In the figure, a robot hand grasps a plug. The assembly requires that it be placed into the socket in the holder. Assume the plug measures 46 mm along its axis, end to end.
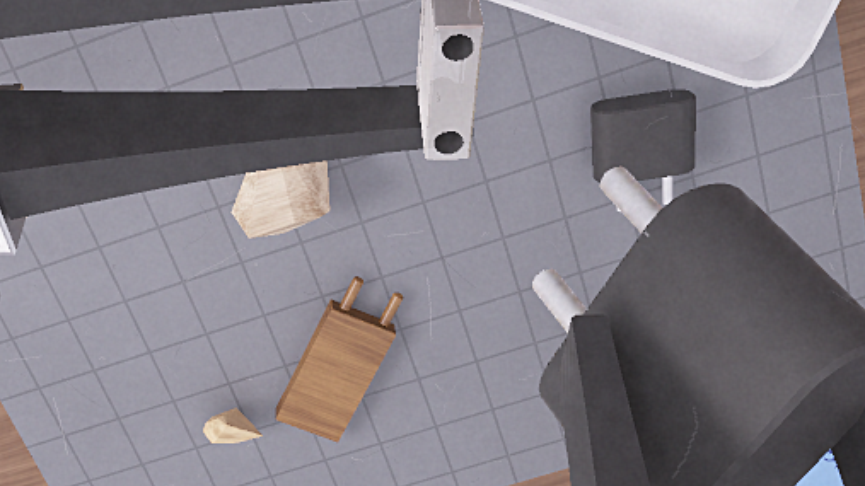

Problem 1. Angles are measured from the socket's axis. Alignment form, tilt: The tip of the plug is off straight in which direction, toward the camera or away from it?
The tip is off straight by 7° toward the camera.
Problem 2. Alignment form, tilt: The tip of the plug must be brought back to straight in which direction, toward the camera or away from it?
The tip must be brought back 7° away from the camera.
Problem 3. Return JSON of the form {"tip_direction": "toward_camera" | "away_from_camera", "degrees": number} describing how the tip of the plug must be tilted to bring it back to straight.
{"tip_direction": "away_from_camera", "degrees": 7}
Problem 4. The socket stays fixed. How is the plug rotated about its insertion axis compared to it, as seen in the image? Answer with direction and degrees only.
clockwise 27 degrees
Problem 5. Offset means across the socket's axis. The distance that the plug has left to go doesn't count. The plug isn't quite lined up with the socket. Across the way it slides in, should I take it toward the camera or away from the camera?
toward
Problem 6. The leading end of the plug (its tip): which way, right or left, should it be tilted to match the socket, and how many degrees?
Right, 22°
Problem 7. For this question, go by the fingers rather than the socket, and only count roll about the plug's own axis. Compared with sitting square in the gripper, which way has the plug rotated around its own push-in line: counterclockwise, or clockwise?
It has rotated clockwise, by 27 degrees.
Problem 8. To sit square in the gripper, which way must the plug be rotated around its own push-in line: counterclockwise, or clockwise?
It must be rotated counterclockwise, by 27 degrees.
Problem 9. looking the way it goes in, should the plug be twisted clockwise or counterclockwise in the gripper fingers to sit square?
counterclockwise
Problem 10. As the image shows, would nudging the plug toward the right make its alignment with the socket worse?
Yes
